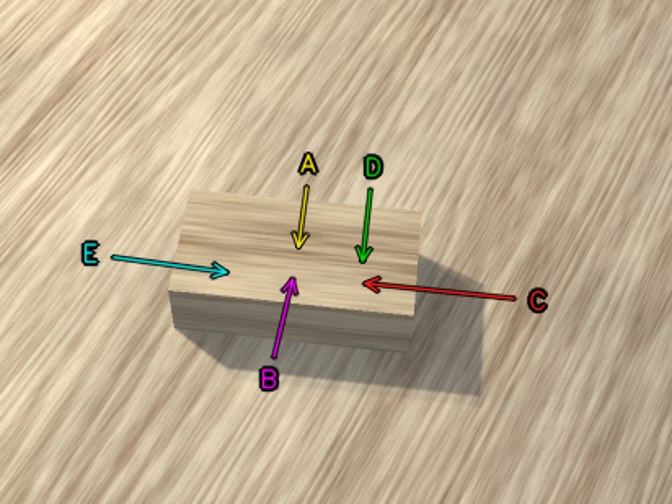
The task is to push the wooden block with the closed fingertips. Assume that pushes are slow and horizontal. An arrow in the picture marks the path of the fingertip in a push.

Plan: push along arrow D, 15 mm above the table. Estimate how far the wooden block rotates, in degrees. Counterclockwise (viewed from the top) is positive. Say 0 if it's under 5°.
-30
